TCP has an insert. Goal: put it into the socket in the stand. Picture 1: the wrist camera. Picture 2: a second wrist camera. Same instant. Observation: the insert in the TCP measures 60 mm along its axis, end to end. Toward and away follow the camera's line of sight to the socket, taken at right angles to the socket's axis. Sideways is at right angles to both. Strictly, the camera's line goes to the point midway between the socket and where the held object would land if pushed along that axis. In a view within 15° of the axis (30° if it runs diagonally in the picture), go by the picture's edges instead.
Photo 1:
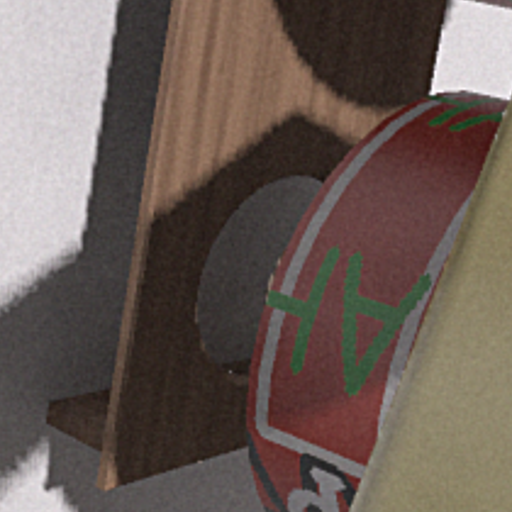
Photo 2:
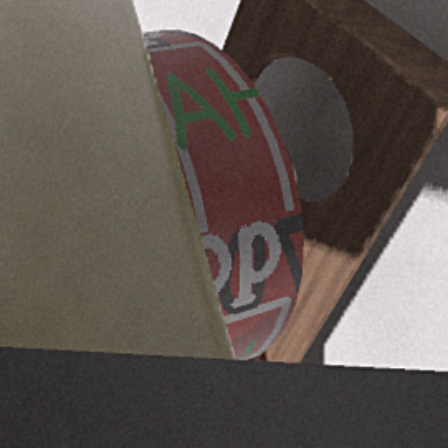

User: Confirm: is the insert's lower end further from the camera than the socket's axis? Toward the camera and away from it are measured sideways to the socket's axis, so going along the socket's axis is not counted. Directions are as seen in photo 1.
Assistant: no
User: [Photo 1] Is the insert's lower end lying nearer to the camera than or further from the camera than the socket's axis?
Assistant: nearer
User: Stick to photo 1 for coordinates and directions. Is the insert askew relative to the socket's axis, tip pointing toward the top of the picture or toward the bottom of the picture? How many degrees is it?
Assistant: 2° down
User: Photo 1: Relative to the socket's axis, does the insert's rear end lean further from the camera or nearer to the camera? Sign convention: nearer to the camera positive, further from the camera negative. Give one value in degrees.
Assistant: 0
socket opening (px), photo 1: (285, 278)
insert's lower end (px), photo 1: (318, 288)
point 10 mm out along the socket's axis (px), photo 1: (339, 298)
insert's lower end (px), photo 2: (261, 174)
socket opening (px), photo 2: (291, 129)
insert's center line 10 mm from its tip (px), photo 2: (218, 184)
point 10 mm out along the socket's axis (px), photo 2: (252, 137)
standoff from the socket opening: 12.1 mm
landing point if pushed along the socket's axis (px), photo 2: (308, 163)
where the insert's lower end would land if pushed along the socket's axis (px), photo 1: (251, 263)
